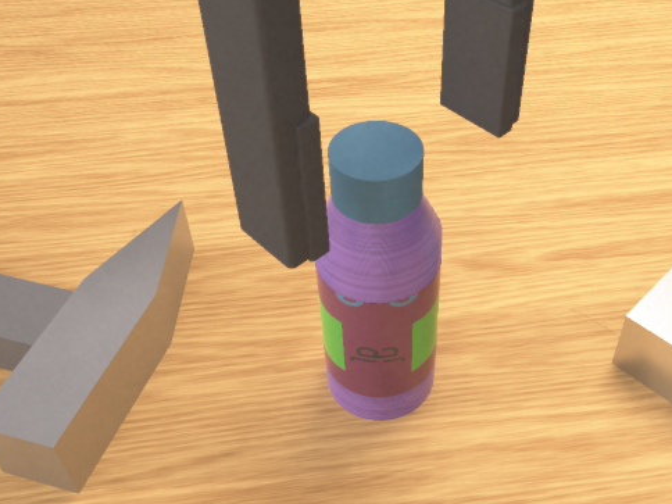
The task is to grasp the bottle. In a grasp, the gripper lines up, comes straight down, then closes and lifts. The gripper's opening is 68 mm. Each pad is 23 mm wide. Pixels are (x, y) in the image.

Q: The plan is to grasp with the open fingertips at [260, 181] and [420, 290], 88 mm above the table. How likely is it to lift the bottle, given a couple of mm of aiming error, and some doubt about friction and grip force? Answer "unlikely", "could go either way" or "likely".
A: could go either way
